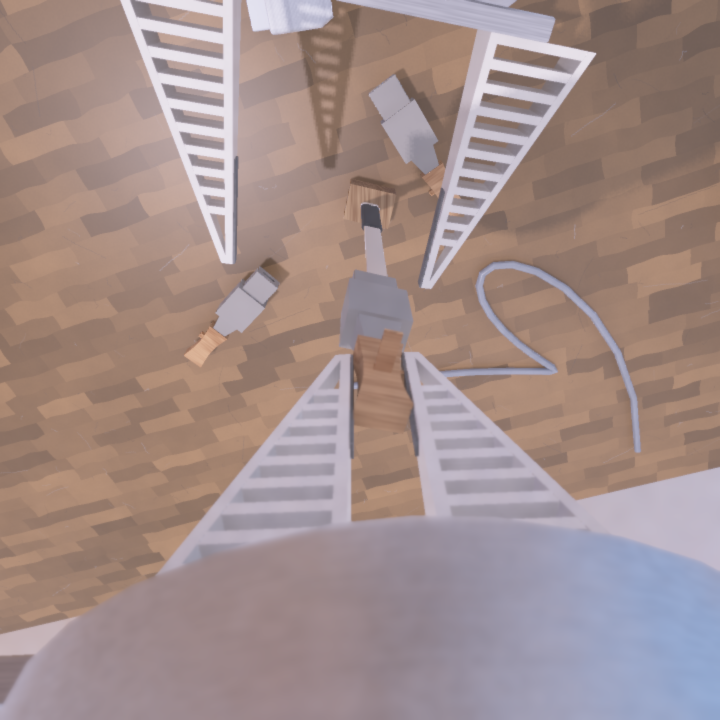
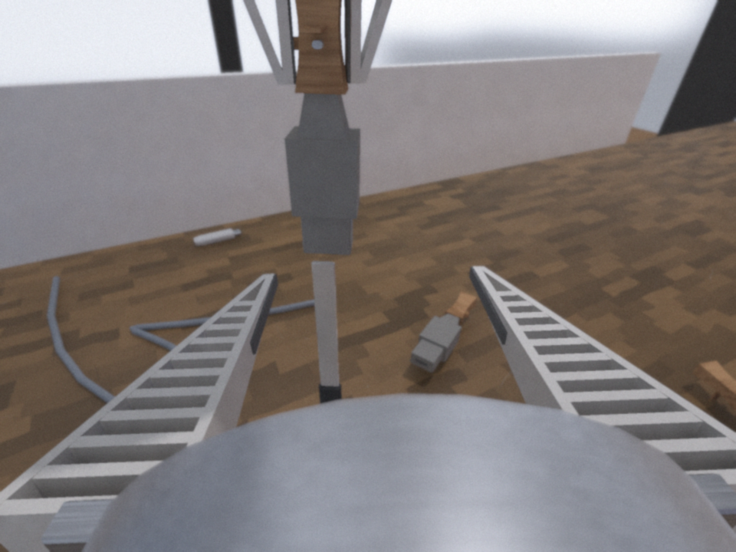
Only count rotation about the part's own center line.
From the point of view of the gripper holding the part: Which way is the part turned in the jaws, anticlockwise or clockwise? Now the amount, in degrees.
clockwise, 15 degrees
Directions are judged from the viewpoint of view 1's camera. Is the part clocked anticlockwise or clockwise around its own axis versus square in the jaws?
clockwise
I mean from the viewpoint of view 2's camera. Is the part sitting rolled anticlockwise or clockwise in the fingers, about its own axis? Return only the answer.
clockwise
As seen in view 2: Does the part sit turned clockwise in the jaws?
yes
